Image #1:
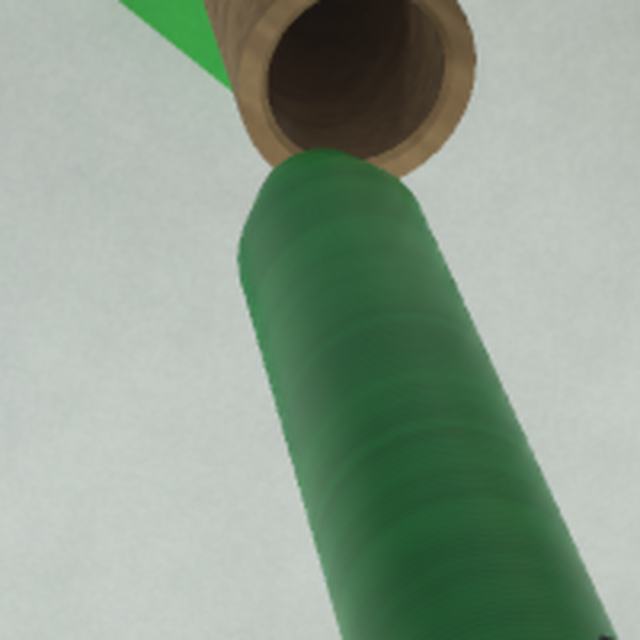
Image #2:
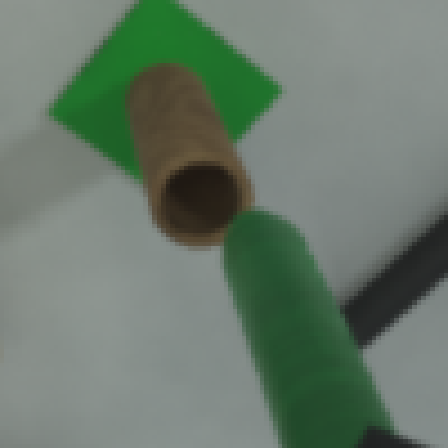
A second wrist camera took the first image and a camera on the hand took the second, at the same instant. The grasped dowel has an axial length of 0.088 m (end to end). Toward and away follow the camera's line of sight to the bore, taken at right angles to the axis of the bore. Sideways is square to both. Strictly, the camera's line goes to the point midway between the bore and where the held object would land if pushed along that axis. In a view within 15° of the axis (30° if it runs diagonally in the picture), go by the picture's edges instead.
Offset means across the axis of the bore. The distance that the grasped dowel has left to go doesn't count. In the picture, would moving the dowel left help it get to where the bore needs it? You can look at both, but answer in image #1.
No
